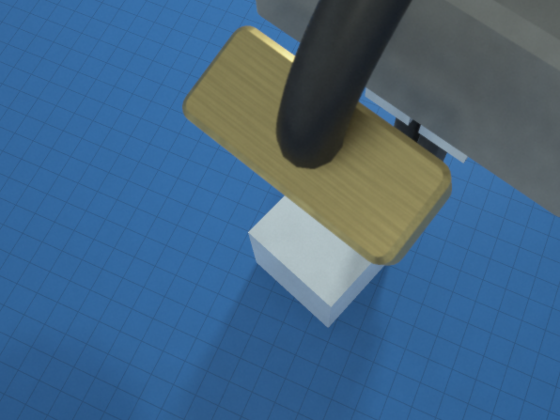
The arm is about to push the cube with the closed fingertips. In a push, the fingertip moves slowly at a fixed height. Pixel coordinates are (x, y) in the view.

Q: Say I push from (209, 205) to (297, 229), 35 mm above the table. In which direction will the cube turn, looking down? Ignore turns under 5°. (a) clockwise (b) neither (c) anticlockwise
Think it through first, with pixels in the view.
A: In the view, it goes mostly right.
The center of mass is at (325, 245). Projected to the push's height, it's at (325, 238).
The push's line passes through the center of mass.
Pushing right, through the center of mass, slides it with almost no turn.
Answer: b
